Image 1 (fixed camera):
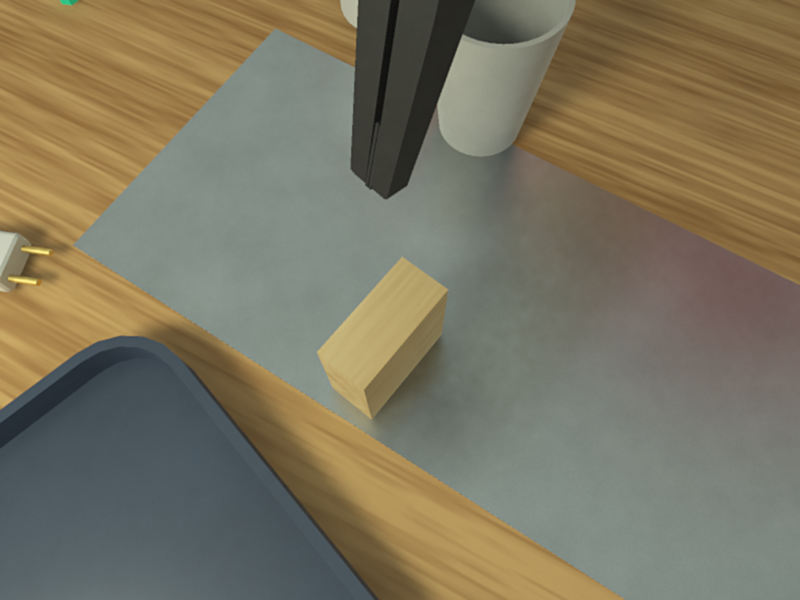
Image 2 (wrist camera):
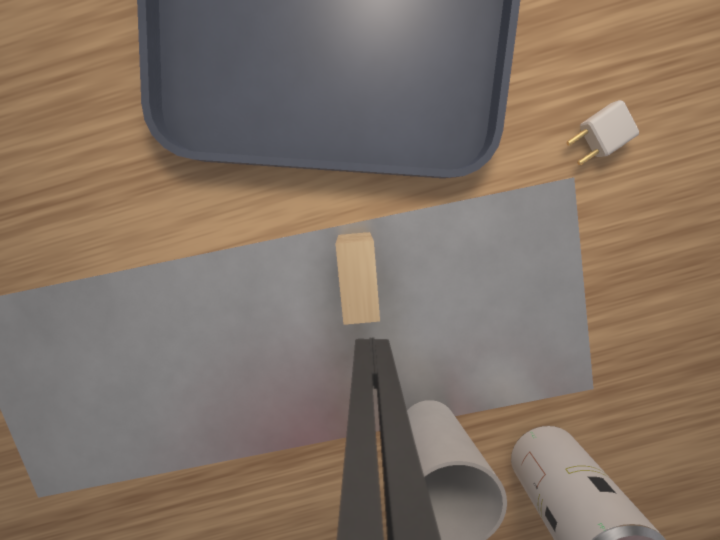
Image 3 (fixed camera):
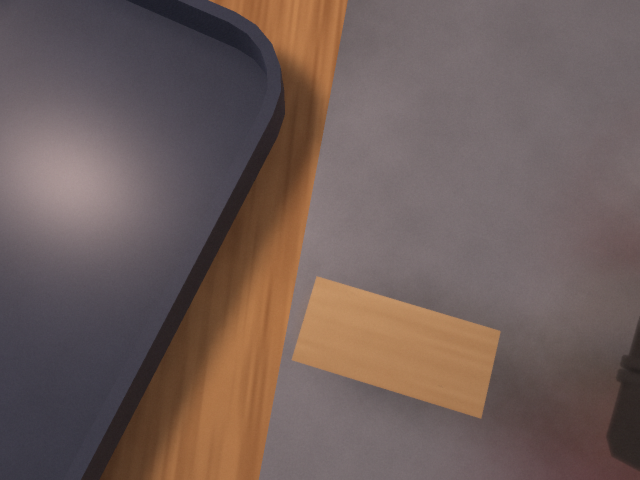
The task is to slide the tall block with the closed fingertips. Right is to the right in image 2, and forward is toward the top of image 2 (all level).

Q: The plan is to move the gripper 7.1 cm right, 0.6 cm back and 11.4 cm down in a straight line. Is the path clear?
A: Yes
